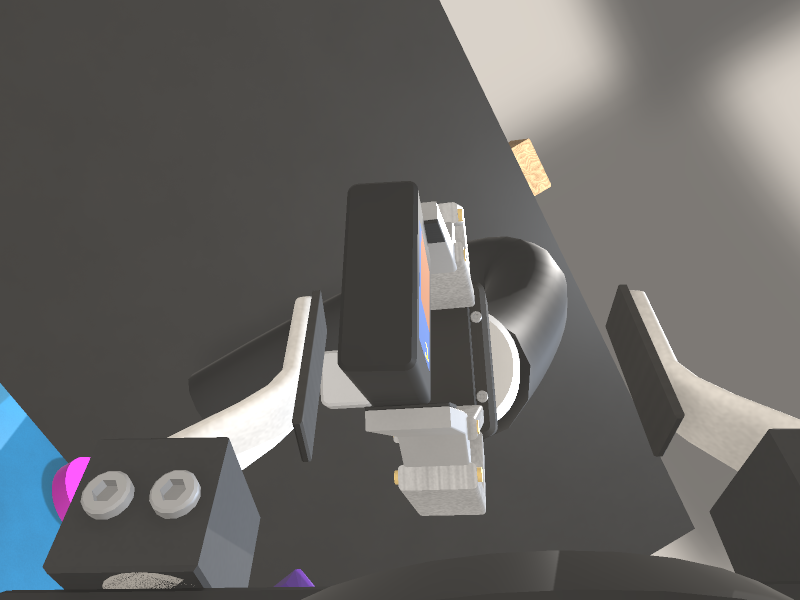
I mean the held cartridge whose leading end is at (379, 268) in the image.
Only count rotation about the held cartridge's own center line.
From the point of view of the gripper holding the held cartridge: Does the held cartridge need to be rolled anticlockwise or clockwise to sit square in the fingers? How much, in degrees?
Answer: Clockwise, 2.6°

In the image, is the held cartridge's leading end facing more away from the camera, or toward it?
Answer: Toward

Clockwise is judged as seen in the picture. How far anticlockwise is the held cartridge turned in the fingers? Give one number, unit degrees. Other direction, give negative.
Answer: -2.6

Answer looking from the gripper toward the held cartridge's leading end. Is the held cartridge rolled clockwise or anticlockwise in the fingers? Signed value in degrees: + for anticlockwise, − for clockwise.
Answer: 2.6

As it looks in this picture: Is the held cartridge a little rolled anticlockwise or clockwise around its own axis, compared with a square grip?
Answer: Clockwise
